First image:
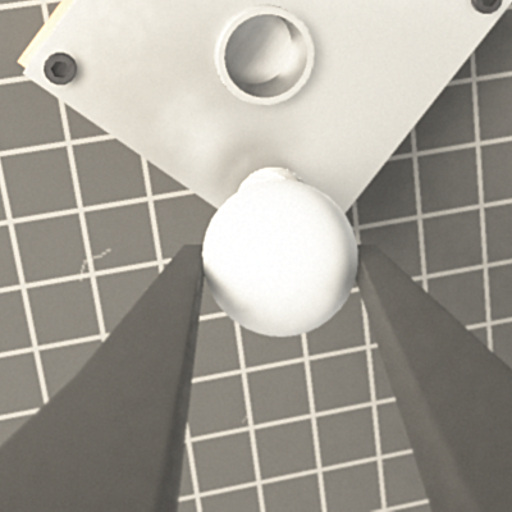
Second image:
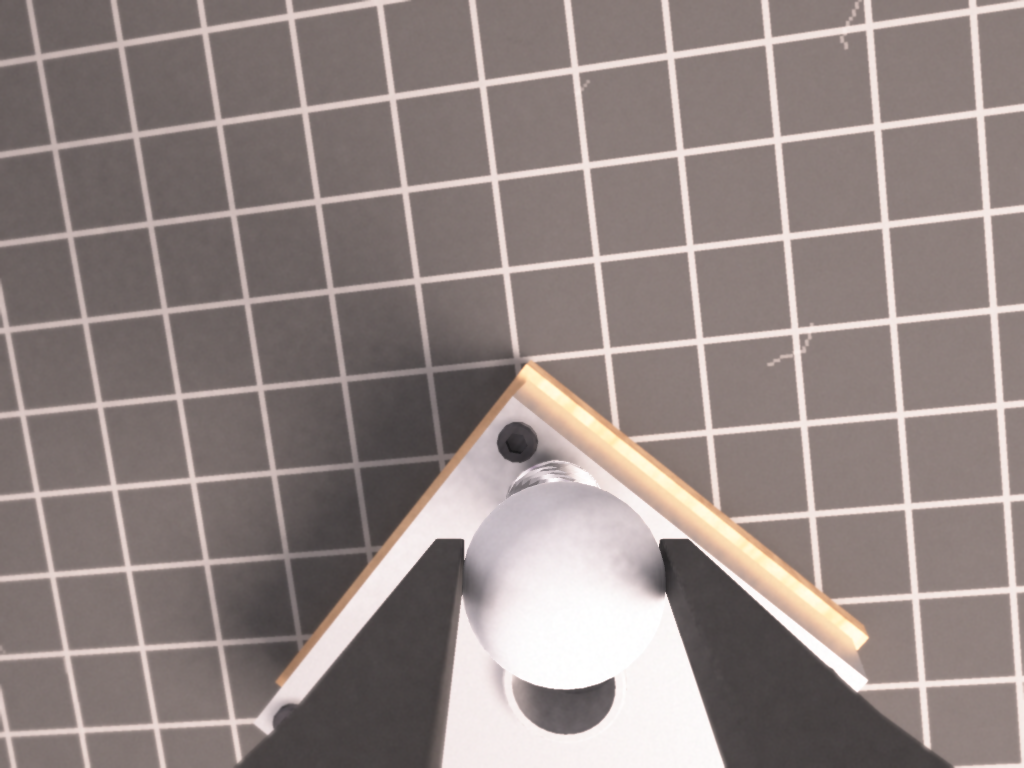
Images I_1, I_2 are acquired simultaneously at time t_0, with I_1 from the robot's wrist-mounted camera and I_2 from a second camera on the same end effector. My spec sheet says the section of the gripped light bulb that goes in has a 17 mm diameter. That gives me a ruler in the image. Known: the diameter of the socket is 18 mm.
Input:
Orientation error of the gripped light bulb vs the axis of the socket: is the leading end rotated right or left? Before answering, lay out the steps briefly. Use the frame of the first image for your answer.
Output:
Leading end at [273, 203]
30 mm back along its center line: [279, 248]
If it were straight, that would be at [303, 253]
The difference has a component of 24.2 px left
At about 5.33 px/mm, that's 24.2 / 5.33 = 4.5 mm
Its back end leans asin(4.5 / 30) = 9° that way, so its leading end points right
Final answer: right
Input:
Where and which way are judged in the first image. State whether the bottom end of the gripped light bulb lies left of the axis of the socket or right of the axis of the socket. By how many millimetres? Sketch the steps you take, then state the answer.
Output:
Leading end at [273, 203], socket at [266, 56]
Gap along the axis ≈ 2.4 mm
Pushed straight in, it lands at [271, 200]
Its miss has a component of 6.2 px right
Scale that way ≈ 4.56 px/mm
Offset = 6.2 / 4.56 = 1.4 mm
Final answer: right, 1.4 mm
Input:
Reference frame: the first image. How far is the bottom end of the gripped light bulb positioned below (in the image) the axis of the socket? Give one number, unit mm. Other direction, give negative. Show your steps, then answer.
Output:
Leading end at [273, 203], socket at [266, 56]
Gap along the axis ≈ 2.4 mm
Pushed straight in, it lands at [271, 200]
Its miss has a component of 143.8 px down in the image
Scale that way ≈ 4.51 px/mm
Offset = 143.8 / 4.51 = 31.9 mm
Final answer: +31.9
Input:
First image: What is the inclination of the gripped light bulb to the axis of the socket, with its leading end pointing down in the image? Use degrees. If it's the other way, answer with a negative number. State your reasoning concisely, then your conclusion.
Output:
Leading end at [273, 203]
30 mm back along its center line: [279, 248]
If it were straight, that would be at [303, 253]
The difference has a component of 5.6 px up in the image
At about 5.12 px/mm, that's 5.6 / 5.12 = 1.1 mm
Its back end leans asin(1.1 / 30) = 2° that way, so its leading end points down in the image
Final answer: +2
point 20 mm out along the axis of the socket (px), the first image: [284, 71]
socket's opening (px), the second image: [563, 685]
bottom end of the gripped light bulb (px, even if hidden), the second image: [554, 507]
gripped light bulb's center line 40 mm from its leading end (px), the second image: [565, 597]
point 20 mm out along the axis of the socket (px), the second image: [549, 738]
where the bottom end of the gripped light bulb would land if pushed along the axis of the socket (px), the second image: [556, 503]
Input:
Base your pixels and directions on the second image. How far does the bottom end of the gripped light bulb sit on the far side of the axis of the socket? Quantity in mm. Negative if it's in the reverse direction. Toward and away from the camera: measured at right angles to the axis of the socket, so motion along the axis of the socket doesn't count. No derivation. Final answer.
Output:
-30.0
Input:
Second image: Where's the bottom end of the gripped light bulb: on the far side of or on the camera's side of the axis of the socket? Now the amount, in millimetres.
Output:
camera's side, 30.0 mm
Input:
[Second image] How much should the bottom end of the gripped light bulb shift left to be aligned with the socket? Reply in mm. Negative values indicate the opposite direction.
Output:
-11.0
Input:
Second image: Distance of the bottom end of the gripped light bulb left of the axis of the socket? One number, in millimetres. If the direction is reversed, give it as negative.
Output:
+11.0
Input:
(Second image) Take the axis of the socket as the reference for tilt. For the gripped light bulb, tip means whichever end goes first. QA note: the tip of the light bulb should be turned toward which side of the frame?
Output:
Right
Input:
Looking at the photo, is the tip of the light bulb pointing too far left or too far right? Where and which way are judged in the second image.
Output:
It's pointing too far left.
